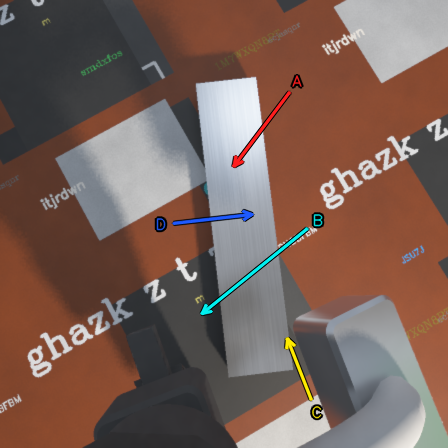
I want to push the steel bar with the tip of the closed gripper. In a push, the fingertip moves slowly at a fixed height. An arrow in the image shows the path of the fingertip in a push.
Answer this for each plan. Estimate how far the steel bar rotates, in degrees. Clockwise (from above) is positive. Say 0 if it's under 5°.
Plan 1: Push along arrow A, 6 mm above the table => -18
